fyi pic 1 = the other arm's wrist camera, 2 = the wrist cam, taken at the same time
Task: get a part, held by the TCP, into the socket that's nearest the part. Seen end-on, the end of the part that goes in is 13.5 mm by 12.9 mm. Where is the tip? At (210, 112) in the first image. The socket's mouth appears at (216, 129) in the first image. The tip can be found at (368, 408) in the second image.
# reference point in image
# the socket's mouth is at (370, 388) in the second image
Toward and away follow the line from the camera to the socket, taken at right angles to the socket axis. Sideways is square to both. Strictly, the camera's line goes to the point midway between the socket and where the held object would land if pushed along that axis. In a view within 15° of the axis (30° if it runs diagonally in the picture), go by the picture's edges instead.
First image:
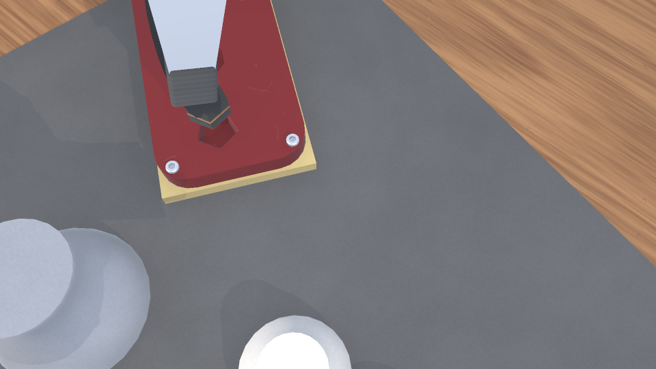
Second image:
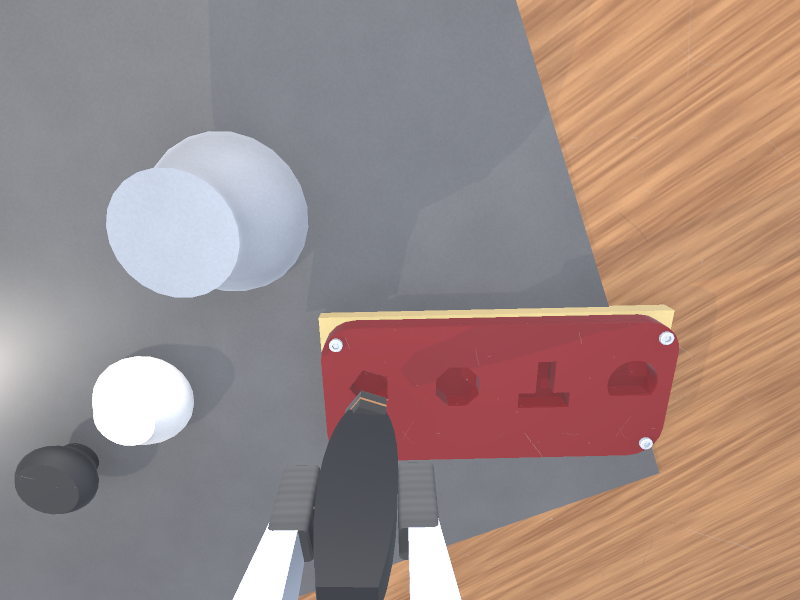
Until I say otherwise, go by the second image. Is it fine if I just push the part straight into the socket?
No. Turn the part 3° counterclockwise, as seen from its tail end. Then slide it straight in.
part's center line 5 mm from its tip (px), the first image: (207, 103)
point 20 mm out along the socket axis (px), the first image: (205, 98)
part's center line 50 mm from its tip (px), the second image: (353, 543)
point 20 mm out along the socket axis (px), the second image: (366, 423)
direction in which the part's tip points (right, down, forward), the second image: [-0.01, -0.32, 0.95]
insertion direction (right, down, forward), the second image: [-0.01, -0.32, 0.95]
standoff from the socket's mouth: 11.9 mm
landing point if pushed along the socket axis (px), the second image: (370, 389)
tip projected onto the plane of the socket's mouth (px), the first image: (216, 129)
